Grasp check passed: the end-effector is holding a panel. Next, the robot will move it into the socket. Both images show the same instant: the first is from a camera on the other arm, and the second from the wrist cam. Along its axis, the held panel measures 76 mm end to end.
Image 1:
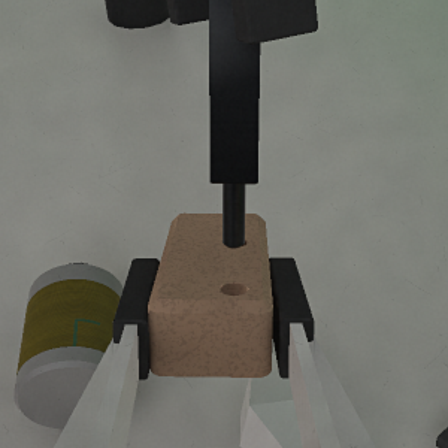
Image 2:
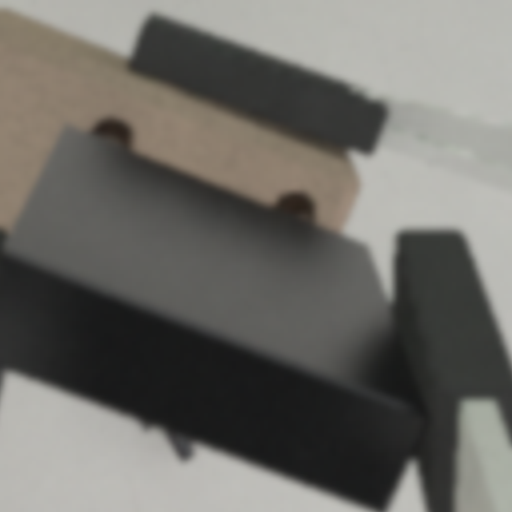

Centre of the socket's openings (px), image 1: (234, 263)
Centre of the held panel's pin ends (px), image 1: (234, 223)
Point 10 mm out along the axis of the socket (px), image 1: (234, 224)
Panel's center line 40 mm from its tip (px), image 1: (235, 49)
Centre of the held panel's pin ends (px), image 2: (202, 193)
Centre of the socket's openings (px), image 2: (203, 176)
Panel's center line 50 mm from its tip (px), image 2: (199, 300)
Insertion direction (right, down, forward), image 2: [-0.03, -0.13, 0.99]
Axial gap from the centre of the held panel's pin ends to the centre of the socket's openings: 10.1 mm
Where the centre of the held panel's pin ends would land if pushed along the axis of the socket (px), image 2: (202, 176)
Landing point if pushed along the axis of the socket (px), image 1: (234, 263)
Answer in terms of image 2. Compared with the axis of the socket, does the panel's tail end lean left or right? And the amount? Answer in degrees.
0°
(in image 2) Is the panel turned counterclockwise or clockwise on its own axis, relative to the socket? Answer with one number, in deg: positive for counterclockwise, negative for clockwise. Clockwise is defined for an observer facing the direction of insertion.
0
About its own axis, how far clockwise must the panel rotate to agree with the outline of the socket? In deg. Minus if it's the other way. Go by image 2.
0
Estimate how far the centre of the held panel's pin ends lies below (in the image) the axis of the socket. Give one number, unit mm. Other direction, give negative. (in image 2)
0.0
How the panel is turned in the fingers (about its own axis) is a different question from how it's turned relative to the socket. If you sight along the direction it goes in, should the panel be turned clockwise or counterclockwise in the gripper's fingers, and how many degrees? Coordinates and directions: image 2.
Counterclockwise, 22 degrees
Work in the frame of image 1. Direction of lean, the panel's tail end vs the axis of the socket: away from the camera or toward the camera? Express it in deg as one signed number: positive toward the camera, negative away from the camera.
0
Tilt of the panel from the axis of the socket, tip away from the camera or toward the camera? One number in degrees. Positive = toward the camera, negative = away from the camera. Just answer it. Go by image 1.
0
